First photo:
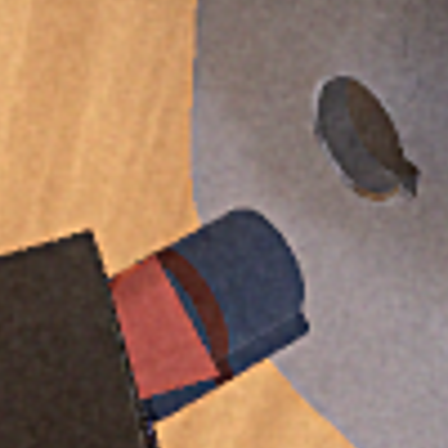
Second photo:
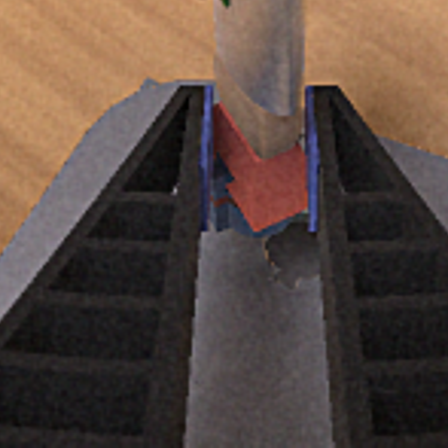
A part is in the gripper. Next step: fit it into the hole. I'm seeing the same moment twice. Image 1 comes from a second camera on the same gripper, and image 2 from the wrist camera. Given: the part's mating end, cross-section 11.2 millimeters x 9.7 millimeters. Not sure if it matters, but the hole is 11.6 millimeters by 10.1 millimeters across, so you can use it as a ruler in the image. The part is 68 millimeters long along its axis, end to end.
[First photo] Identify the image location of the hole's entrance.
[356, 137]
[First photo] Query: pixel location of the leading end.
[267, 260]
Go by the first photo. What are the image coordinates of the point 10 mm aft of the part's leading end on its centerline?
[164, 320]
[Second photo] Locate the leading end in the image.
[258, 206]
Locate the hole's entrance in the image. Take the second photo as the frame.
[303, 243]
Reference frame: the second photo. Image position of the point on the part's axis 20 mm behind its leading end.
[257, 127]
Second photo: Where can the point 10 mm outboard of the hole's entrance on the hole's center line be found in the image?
[308, 213]
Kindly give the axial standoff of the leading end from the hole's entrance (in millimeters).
10 mm
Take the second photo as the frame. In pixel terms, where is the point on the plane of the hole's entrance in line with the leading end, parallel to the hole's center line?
[255, 237]
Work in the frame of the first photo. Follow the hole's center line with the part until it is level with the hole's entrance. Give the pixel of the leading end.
[363, 206]
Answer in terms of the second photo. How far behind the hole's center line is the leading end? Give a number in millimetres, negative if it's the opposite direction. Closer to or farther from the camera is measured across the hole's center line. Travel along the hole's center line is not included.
0
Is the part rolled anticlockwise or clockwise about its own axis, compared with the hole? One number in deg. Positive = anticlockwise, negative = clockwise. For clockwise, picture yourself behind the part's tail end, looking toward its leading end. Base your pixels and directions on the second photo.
-38
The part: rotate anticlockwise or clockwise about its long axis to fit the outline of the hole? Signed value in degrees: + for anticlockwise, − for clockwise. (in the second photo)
38
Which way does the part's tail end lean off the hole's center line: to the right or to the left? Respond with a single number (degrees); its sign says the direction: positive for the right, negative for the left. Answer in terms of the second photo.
-2
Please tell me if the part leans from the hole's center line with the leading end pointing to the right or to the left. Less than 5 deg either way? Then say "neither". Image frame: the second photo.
neither
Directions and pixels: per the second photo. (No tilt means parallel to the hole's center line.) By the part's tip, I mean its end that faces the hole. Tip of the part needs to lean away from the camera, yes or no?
Yes
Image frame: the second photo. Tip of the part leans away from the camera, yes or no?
No
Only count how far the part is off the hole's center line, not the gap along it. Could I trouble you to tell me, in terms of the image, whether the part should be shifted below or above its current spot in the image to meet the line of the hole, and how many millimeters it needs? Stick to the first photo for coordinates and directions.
Above, 5 mm
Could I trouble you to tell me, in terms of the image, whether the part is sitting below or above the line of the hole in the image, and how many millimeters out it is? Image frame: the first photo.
Below, 5 mm
